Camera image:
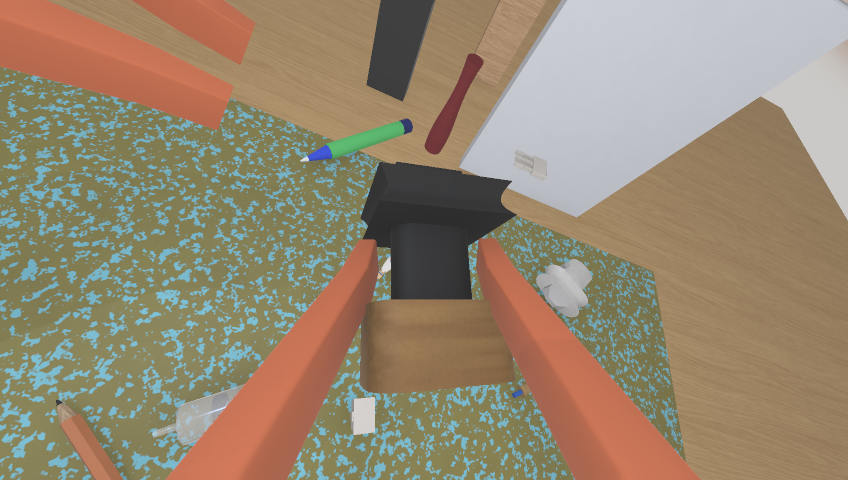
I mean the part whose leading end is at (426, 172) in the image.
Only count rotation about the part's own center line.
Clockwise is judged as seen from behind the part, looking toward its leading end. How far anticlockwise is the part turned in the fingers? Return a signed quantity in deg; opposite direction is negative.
-19
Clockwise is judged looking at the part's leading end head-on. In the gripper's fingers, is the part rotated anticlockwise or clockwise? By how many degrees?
19 deg anticlockwise
